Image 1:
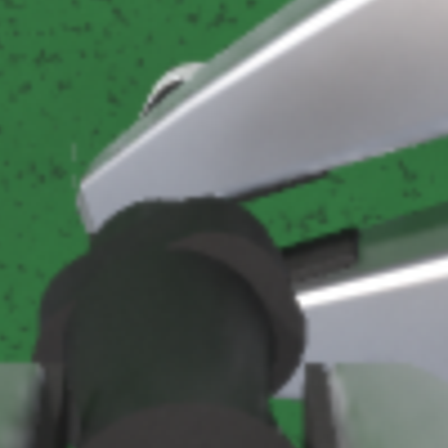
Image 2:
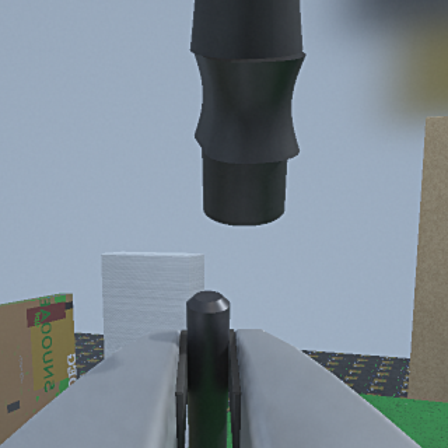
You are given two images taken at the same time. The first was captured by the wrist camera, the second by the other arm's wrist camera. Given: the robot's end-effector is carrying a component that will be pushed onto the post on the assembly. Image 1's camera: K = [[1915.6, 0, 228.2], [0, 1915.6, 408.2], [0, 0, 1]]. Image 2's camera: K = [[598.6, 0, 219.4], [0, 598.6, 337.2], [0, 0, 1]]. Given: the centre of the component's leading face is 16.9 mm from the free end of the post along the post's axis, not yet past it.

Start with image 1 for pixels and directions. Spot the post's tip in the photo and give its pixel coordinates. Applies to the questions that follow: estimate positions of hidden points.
(141, 297)

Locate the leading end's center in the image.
(160, 273)

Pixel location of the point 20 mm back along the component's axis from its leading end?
(167, 340)

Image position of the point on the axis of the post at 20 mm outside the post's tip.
(120, 362)

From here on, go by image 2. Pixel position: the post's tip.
(208, 296)

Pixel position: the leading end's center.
(243, 210)

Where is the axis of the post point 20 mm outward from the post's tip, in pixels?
(208, 182)

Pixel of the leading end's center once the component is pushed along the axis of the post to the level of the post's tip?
(240, 308)

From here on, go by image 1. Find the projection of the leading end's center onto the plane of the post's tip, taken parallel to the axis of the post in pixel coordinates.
(175, 225)

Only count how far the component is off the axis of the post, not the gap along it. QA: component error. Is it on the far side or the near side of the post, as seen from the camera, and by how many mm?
Near side, 7 mm

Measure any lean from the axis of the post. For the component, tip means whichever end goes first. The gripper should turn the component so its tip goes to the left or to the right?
So the tip goes to the right.

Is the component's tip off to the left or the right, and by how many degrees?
The left, 5°

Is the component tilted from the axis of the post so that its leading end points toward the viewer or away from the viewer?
Away
